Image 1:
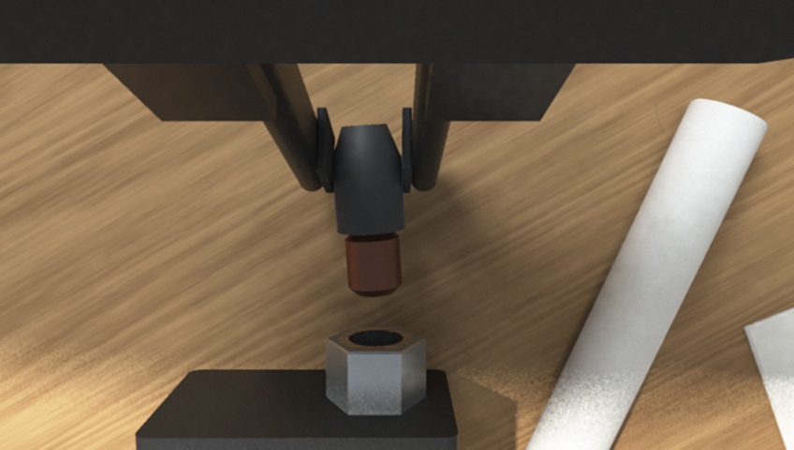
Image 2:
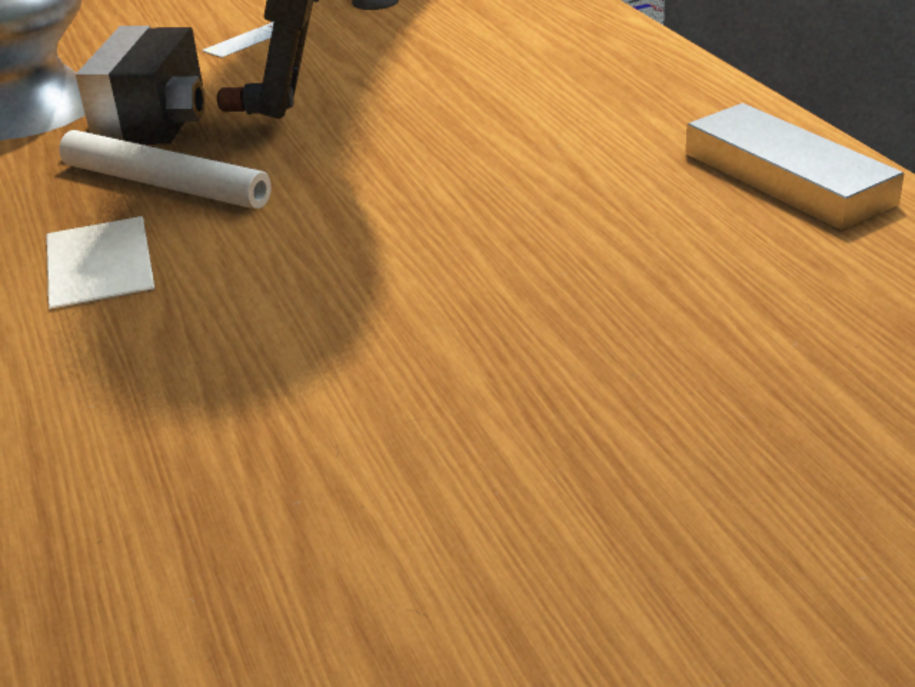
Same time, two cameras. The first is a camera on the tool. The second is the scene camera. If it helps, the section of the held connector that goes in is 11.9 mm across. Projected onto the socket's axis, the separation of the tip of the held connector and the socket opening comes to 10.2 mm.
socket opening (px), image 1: [375, 338]
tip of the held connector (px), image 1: [375, 292]
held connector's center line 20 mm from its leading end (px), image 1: [369, 202]
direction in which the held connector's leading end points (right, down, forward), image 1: [0.06, 0.99, 0.14]
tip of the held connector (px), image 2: [219, 100]
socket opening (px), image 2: [198, 99]
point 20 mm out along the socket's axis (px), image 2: [238, 98]
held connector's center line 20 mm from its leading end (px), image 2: [258, 98]
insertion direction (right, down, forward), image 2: [-0.99, -0.01, 0.13]
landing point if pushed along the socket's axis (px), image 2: [199, 100]
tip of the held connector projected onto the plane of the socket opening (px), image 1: [375, 337]

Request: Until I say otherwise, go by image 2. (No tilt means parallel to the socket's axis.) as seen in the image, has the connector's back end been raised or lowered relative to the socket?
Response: it's been raised.

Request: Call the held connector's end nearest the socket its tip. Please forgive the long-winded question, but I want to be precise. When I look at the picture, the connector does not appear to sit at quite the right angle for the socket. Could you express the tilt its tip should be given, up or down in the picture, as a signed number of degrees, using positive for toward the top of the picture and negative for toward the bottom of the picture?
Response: +1.7°

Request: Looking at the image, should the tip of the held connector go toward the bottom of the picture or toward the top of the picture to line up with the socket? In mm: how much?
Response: up, 0.6 mm

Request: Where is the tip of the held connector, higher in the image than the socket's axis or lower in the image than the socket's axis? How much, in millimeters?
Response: lower, 0.6 mm

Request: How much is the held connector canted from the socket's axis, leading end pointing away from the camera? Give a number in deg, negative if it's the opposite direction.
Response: -3.3

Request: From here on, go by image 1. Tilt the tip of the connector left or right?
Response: Left
